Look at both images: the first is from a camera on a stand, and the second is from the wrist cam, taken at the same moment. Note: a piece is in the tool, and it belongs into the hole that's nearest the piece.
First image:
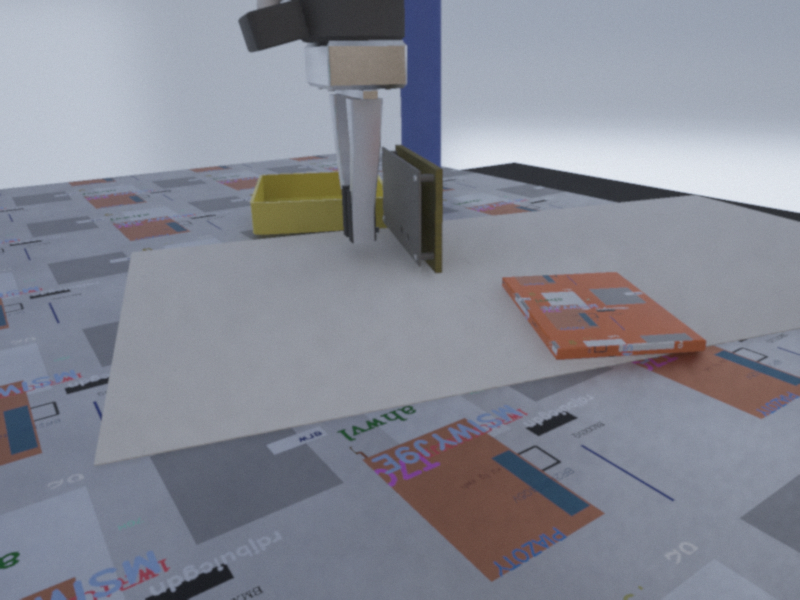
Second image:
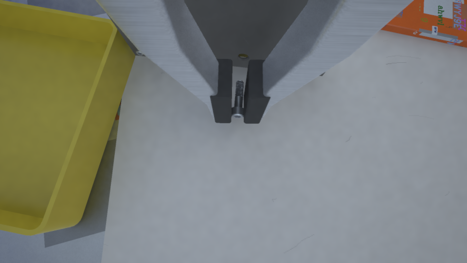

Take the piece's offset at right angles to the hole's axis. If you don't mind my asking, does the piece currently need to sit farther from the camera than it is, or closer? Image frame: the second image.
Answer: farther

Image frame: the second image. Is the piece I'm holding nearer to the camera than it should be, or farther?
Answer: It's nearer than it should be.
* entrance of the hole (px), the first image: (401, 230)
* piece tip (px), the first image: (378, 229)
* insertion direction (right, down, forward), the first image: [0.97, -0.09, 0.21]
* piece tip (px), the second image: (240, 81)
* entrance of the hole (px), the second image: (243, 57)
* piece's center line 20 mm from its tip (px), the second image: (237, 113)
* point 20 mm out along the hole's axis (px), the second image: (239, 86)
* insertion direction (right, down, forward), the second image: [0.11, -0.96, 0.24]
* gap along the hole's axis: 17.7 mm
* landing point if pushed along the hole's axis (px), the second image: (243, 55)
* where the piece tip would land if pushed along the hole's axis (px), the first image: (401, 228)

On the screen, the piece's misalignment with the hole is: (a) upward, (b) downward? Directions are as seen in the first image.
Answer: (a) upward

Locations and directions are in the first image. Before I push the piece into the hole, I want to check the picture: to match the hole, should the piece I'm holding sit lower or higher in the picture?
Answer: lower
